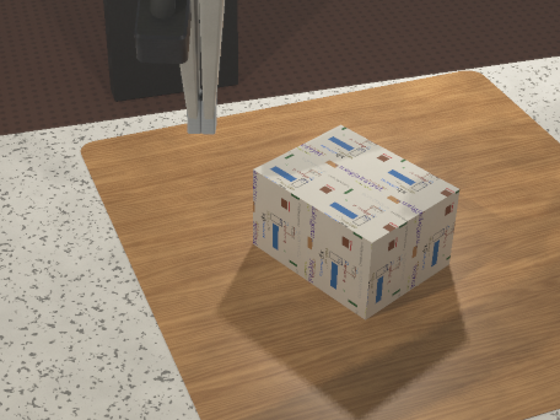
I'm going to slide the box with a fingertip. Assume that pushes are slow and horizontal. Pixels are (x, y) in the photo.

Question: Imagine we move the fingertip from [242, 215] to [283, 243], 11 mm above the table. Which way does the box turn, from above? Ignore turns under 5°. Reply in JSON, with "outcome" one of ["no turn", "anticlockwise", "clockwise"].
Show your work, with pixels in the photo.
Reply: In the photo, it goes mostly right.
The center of mass is at [352, 217]. Projected to the push's height, it's at [350, 242].
The push's line passes below the center of mass.
Pushing right, below the center of mass, turns it counterclockwise.
Answer: {"outcome": "anticlockwise"}
